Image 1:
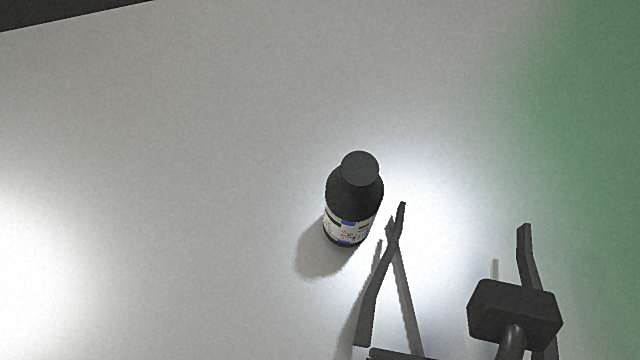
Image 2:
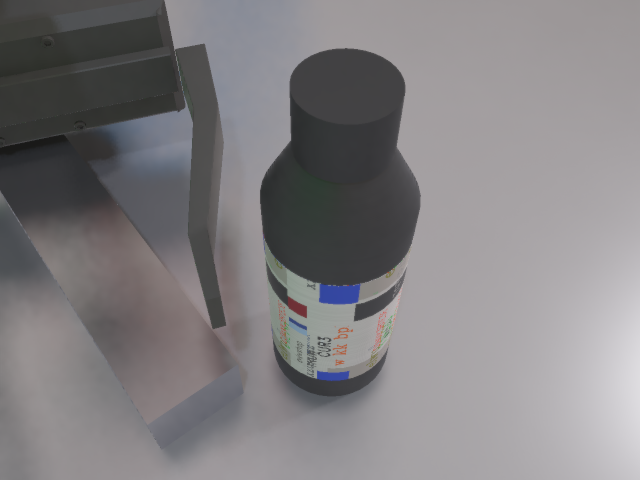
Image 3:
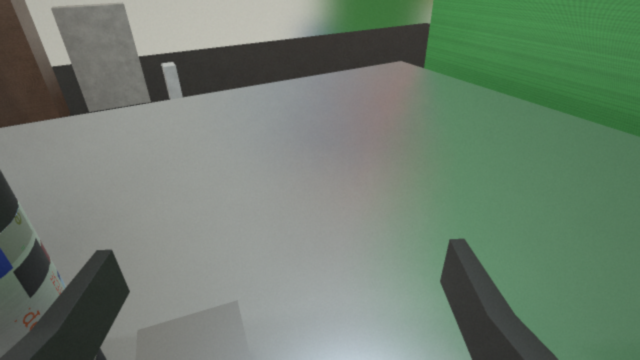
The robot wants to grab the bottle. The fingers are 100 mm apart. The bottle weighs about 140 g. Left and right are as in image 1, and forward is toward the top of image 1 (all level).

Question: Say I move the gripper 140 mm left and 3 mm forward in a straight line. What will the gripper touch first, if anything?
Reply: The bottle
